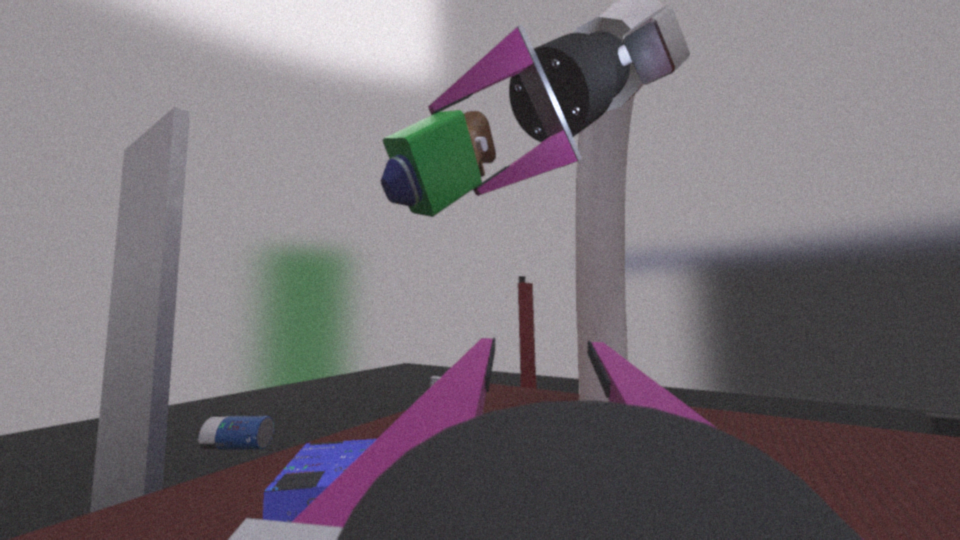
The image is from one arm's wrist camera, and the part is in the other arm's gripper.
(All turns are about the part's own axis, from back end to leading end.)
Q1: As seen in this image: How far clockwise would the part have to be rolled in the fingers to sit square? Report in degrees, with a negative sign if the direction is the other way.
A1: -20
